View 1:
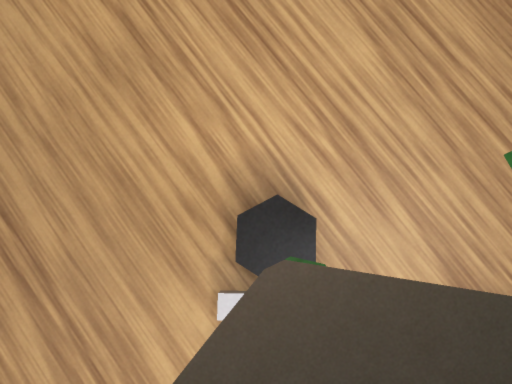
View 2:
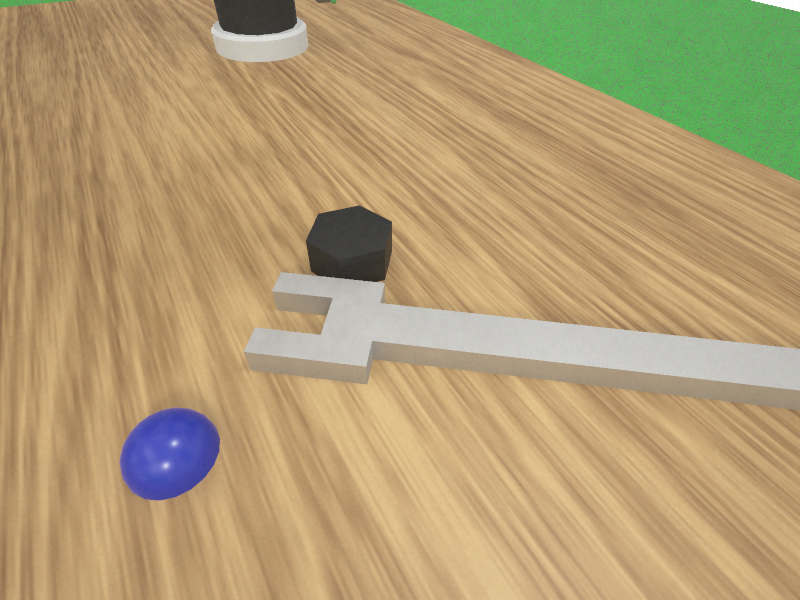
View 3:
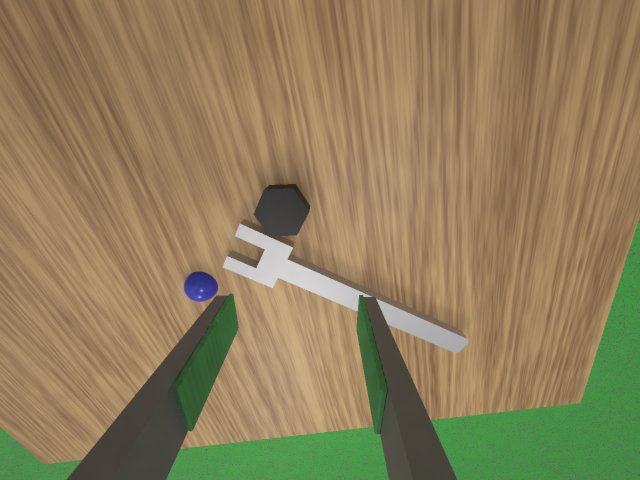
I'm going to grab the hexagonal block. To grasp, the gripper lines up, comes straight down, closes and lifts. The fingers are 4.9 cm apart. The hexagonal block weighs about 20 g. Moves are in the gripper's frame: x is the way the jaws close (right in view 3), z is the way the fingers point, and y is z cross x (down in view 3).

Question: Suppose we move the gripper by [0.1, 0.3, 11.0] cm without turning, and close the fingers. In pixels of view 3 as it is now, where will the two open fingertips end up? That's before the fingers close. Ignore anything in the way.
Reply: [282, 226] and [340, 227]

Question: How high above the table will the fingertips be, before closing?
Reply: 0.4 cm

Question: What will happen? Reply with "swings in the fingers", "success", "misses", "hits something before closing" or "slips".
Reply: hits something before closing

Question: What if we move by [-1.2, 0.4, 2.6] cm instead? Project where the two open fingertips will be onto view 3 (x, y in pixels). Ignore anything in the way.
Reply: [231, 283] and [326, 284]

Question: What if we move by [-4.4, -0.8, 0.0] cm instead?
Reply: [122, 293] and [246, 294]

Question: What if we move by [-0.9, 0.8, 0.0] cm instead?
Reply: [217, 325] and [334, 326]

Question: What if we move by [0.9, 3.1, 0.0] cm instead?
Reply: [264, 365] and [371, 367]
